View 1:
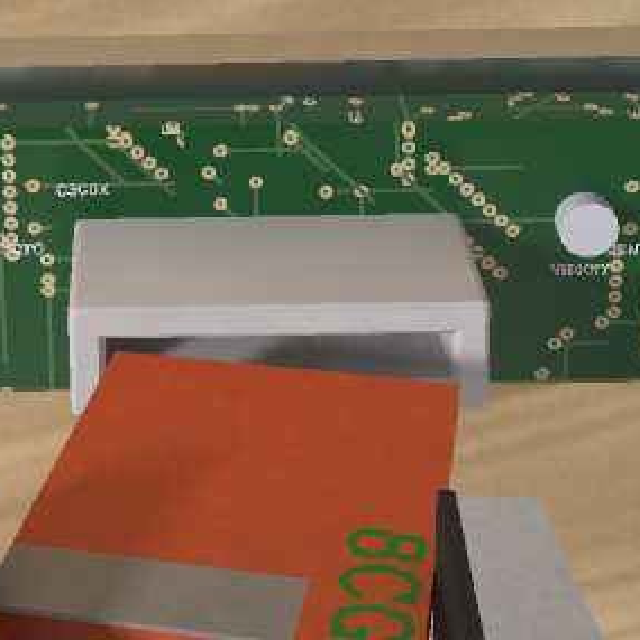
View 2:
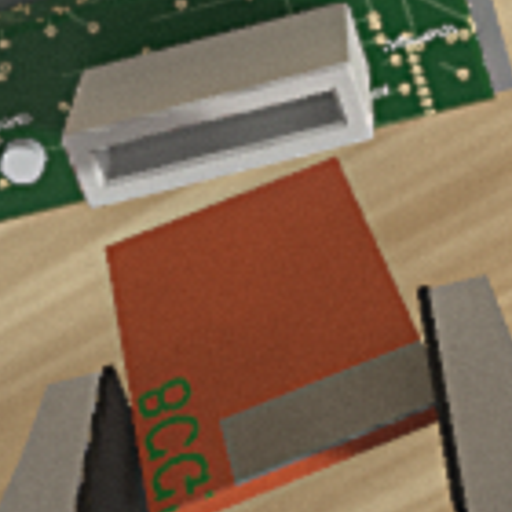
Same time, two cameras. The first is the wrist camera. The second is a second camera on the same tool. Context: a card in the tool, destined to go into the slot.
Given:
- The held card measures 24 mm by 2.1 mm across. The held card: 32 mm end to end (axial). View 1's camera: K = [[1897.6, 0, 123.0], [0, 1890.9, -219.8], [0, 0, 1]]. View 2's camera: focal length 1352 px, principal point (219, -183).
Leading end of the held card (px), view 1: (284, 380)
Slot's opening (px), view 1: (279, 361)
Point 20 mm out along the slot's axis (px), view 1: (301, 537)
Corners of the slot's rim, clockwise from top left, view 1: (105, 342), (454, 336), (453, 381), (106, 386)
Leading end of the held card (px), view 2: (223, 207)
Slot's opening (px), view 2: (216, 139)
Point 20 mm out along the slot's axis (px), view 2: (202, 262)
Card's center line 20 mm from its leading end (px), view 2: (269, 354)
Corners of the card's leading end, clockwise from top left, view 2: (104, 245), (335, 154), (341, 170), (111, 261)
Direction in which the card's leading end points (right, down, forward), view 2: [-0.19, -0.35, 0.92]
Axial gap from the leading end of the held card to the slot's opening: 7.4 mm
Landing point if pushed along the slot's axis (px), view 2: (227, 165)
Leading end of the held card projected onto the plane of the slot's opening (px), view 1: (276, 322)

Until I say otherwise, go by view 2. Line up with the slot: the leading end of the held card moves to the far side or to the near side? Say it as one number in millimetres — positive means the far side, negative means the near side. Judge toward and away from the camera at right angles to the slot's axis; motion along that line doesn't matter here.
-2.9

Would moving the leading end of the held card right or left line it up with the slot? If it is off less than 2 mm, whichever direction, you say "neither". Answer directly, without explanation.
neither

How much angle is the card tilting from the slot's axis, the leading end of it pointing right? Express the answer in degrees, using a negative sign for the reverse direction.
-14

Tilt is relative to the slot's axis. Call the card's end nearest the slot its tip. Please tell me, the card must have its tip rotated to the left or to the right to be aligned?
To the right.

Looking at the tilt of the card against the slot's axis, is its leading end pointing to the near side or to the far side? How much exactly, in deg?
Near side, 1 degree
